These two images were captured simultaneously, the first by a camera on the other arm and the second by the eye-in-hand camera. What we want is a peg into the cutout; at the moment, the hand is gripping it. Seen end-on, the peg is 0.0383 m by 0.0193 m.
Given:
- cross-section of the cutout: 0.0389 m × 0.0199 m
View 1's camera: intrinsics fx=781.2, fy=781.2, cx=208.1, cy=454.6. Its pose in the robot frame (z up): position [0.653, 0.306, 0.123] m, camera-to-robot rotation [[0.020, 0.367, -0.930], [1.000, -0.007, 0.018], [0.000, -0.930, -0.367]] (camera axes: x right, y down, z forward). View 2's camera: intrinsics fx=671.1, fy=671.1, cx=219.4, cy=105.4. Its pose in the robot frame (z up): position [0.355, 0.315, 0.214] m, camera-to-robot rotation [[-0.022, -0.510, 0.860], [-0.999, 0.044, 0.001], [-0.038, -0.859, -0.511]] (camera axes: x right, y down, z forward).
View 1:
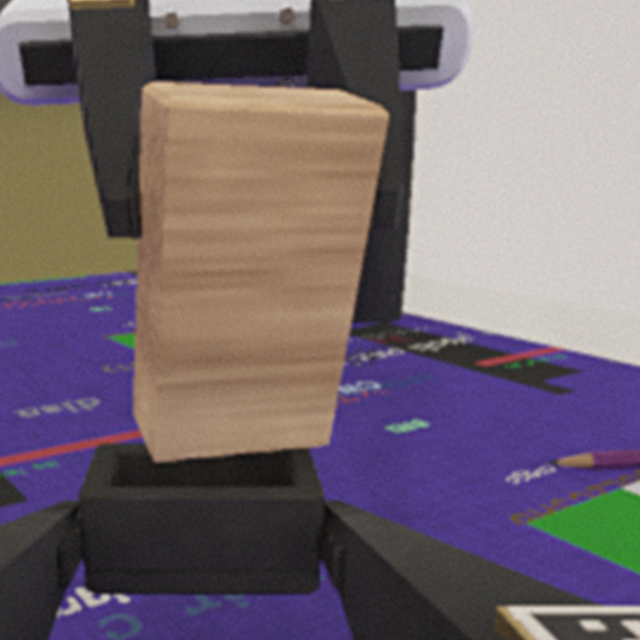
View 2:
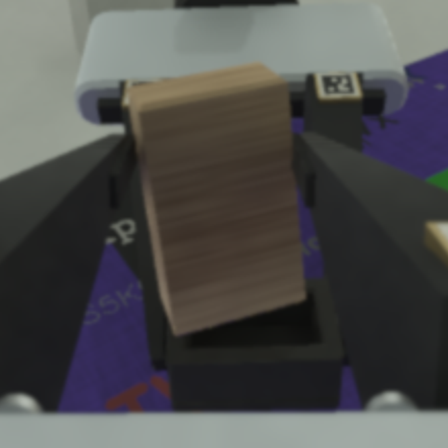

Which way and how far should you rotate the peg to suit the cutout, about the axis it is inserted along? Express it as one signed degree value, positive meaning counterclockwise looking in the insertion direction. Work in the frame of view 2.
-17°
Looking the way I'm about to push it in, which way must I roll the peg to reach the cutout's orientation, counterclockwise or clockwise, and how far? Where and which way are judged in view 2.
Clockwise, 17°.
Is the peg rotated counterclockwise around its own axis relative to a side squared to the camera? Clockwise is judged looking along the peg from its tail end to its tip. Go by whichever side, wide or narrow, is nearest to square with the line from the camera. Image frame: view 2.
Yes
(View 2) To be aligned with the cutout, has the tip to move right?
Yes
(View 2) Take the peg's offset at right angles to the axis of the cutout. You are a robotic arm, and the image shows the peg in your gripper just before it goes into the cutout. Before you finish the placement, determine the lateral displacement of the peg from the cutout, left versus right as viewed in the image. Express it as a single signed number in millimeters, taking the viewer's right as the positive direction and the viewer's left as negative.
-5.9 mm
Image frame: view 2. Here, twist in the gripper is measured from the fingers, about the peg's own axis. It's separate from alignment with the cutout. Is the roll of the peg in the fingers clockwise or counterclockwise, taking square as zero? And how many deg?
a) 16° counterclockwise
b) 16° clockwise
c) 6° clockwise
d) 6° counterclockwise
a
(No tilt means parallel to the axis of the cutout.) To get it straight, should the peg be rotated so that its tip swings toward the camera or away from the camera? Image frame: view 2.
Away from the camera
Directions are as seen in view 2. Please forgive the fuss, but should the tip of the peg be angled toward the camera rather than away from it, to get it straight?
No
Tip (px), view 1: (229, 433)
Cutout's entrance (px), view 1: (202, 467)
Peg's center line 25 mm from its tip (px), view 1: (240, 326)
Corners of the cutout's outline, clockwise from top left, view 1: (118, 451), (286, 451), (295, 485), (108, 485)
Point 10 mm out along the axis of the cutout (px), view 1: (202, 424)
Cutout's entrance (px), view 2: (252, 317)
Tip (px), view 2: (232, 301)
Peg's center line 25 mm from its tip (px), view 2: (222, 226)
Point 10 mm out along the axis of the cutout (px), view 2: (252, 293)
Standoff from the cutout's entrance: 7.7 mm
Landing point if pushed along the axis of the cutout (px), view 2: (232, 319)
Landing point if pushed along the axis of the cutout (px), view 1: (228, 466)
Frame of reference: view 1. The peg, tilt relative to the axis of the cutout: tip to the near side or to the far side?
Far side
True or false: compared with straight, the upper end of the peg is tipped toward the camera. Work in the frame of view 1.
True
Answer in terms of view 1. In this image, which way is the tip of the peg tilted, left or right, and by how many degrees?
Left, 4 degrees
